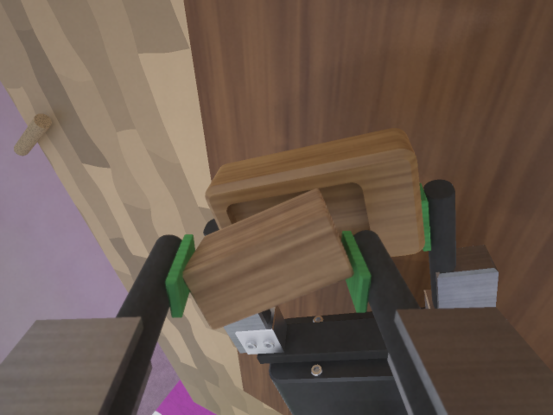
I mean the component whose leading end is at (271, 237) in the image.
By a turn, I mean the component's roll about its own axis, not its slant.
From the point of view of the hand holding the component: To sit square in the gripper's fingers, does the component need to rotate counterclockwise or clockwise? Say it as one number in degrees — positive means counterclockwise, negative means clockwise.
-23.7
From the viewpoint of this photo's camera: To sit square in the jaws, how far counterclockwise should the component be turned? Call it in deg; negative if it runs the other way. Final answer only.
-23.7
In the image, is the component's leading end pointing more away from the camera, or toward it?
Away
